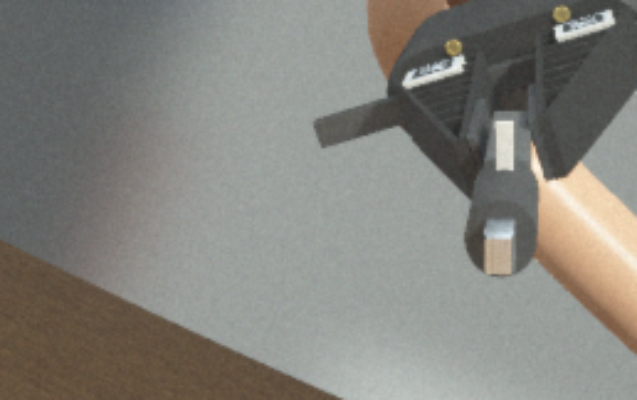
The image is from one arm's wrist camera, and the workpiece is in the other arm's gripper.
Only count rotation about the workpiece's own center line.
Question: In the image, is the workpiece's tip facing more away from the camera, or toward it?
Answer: Toward

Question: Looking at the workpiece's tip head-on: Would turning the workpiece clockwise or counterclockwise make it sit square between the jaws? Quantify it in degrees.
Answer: Counterclockwise, 17°
